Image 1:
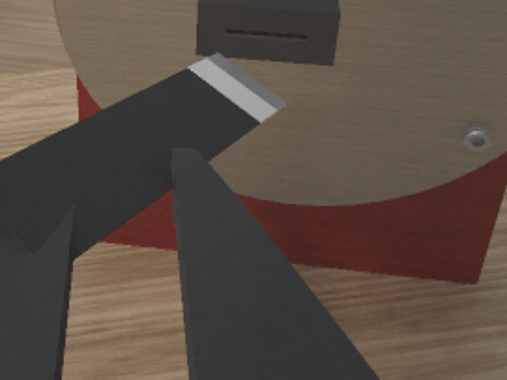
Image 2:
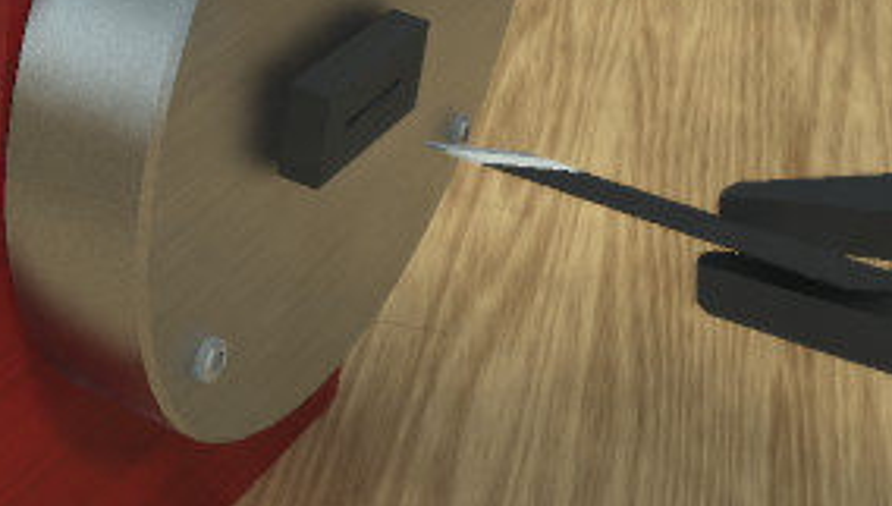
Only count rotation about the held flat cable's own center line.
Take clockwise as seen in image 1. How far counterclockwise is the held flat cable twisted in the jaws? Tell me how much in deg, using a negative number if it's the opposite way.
-25
